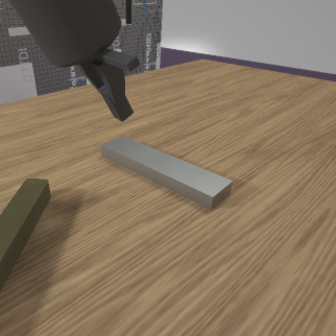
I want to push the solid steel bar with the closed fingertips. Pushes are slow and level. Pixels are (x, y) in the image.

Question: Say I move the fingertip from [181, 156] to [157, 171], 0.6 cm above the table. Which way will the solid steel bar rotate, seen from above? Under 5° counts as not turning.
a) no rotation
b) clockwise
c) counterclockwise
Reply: b
